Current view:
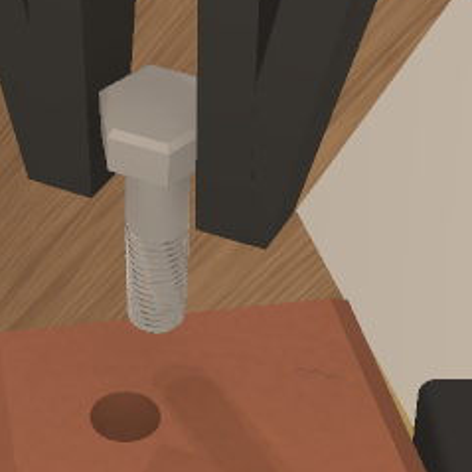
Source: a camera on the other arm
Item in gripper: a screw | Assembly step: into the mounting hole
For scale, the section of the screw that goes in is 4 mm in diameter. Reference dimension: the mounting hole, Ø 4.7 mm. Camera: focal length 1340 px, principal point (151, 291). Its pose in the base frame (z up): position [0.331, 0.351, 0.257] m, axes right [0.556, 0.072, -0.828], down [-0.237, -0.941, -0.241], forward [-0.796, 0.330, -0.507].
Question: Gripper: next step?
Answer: Tilt the screw's back end 13 degrees to the far side, pivoting on its leading end. Shift the screw 2 mm left and 6 mm to the near side. Then guide it straight in.
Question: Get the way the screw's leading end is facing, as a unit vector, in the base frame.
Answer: [-0.78, -0.31, -0.55]
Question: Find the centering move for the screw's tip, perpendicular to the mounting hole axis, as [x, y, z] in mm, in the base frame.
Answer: [1.7, -5.3, 3.0]
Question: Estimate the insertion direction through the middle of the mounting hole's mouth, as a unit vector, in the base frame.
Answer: [-0.71, -0.51, -0.49]
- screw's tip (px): (156, 311)
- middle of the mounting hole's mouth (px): (125, 416)
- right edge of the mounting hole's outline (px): (161, 417)
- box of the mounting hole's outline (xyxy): [89, 391, 161, 442]
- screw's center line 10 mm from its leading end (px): (157, 213)
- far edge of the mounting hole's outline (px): (126, 391)
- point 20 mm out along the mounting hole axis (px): (129, 162)
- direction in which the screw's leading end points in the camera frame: [0.00, 0.61, 0.79]
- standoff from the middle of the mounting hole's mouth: 4 mm
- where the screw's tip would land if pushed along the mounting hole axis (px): (155, 354)
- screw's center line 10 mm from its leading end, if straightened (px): (160, 188)
